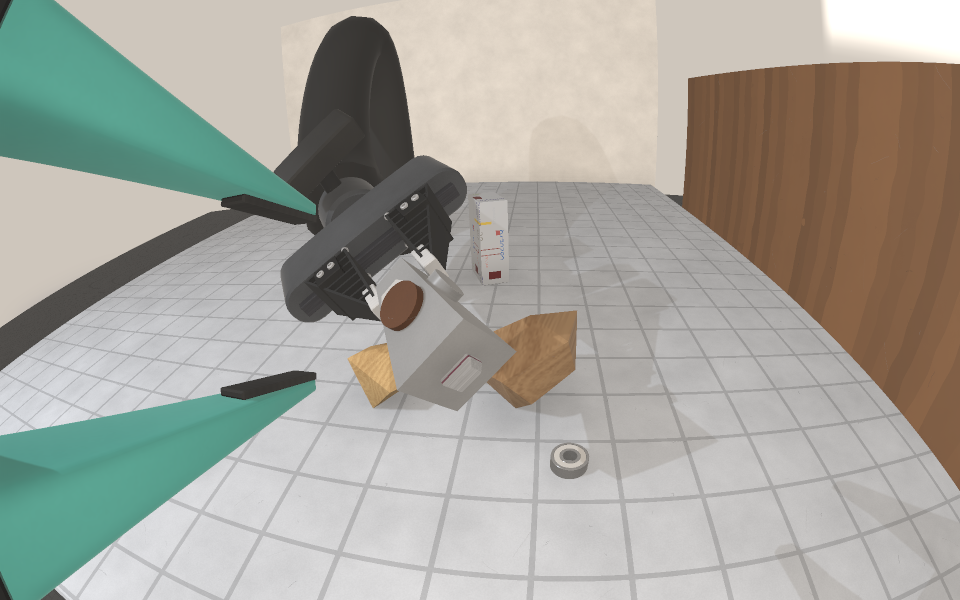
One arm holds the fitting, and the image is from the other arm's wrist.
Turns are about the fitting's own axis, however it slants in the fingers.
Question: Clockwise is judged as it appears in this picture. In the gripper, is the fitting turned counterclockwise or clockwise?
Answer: Counterclockwise
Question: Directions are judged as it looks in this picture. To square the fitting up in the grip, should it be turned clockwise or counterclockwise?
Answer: Clockwise
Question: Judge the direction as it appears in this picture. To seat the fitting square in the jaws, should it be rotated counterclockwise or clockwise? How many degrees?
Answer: 14 degrees clockwise
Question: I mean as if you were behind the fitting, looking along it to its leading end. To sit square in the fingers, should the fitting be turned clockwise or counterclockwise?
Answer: Counterclockwise
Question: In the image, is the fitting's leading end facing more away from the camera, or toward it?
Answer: Toward
